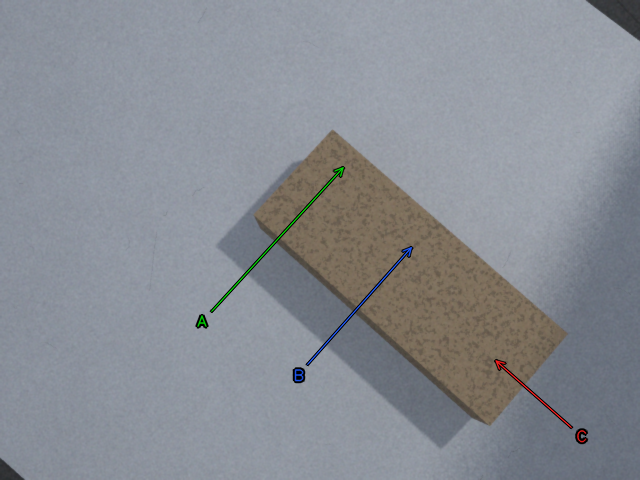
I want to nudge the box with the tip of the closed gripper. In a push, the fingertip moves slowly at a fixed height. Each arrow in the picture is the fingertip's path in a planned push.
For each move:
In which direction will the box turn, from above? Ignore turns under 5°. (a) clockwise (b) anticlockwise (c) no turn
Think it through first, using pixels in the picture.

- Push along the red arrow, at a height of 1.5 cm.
Center of mass: (404, 277)
Path: (571, 427) to (496, 361)
The line of the push goes through the center of mass.
That leaves almost no lever to turn it.
Answer: c
